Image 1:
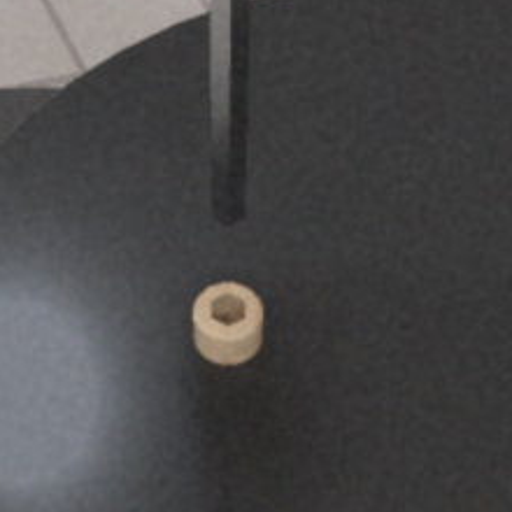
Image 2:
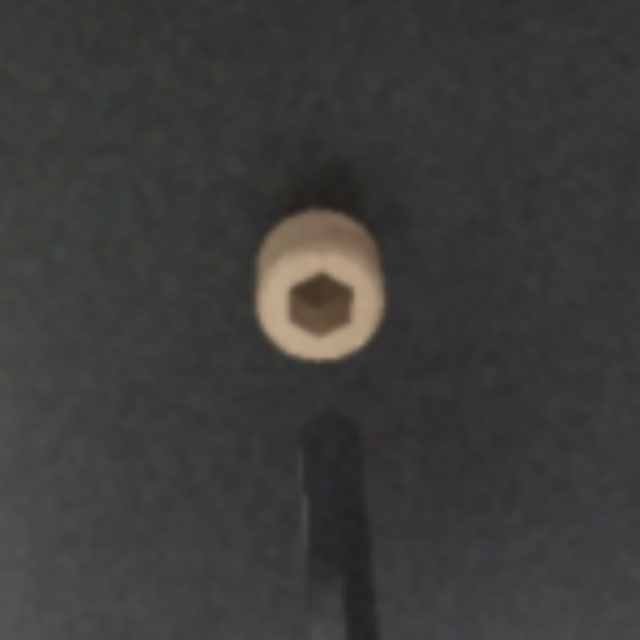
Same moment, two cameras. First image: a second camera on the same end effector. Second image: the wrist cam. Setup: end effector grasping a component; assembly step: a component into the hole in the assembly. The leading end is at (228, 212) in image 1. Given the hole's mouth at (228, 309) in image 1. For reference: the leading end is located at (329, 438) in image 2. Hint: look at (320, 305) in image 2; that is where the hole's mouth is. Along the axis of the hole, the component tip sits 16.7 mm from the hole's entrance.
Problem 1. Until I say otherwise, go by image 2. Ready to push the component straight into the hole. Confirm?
Yes. It's lined up and straight, so slide it straight in.
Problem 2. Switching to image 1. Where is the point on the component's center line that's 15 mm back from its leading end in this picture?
(229, 106)
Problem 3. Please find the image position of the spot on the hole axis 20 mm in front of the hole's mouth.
(228, 191)
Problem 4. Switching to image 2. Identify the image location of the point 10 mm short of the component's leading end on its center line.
(336, 534)
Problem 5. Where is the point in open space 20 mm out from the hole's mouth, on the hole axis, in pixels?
(331, 469)
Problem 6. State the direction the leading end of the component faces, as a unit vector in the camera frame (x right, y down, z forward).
[0.01, -0.55, 0.83]
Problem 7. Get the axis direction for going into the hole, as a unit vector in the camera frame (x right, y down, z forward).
[0.01, -0.55, 0.84]
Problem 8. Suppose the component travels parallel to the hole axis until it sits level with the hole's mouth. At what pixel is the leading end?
(321, 304)
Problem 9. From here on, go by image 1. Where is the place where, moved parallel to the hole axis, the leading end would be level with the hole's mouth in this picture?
(228, 308)
